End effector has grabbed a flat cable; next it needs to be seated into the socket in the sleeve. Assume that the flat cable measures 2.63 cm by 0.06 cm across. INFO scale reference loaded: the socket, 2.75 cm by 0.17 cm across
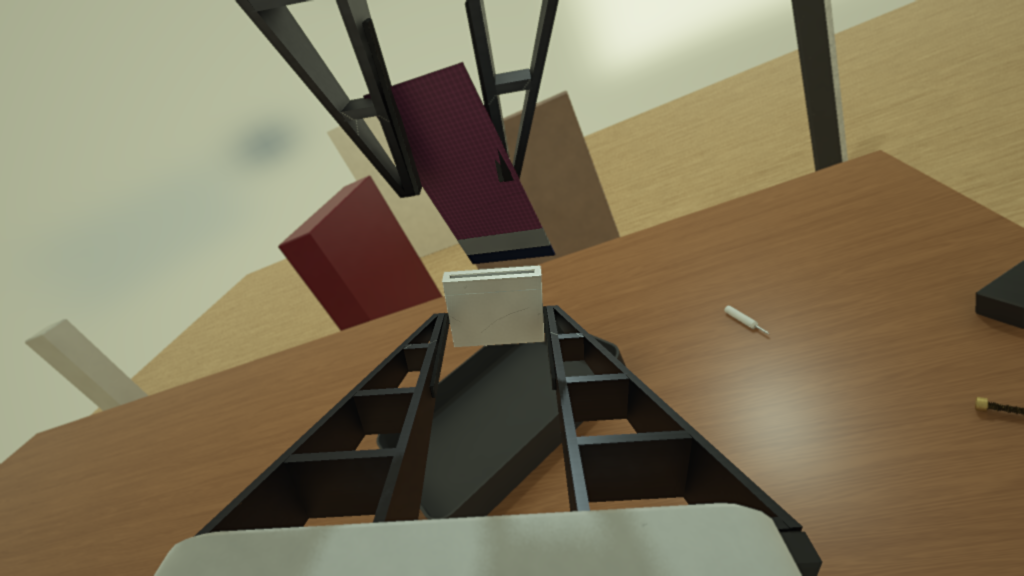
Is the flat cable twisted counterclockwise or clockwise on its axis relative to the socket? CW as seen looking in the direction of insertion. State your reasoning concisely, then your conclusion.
Across its tip, its midline runs from x=474, y=263 to x=553, y=255
Matched to the socket, that would run from x=472, y=273 to x=554, y=244
So it's rolled about 19° clockwise
=> clockwise
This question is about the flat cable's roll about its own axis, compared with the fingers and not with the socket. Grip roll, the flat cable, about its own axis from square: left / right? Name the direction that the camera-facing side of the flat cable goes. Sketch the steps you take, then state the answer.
Across its tip, its midline runs from x=474, y=263 to x=553, y=255
Square in the fingers, that would run from x=472, y=273 to x=554, y=245
So it's rolled about 18° left
=> left
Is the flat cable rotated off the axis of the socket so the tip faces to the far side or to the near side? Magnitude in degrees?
10° to the far side
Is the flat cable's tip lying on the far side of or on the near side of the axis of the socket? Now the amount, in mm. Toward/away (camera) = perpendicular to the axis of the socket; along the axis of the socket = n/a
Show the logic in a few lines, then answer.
Tip at x=512, y=259, socket at x=491, y=273
Gap along the axis ≈ 13.7 mm
Pushed straight in, it lands at x=515, y=299
Its miss has a component of 27.6 px to the near side
Scale that way ≈ 1.75 px/mm
Offset = 27.6 / 1.75 = 15.8 mm
=> 15.8 mm to the near side
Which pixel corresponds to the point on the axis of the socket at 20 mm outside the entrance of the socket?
x=485, y=217
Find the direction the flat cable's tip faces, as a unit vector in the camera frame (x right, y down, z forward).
[0.39, 0.65, 0.65]
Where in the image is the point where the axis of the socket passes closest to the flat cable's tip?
x=487, y=236
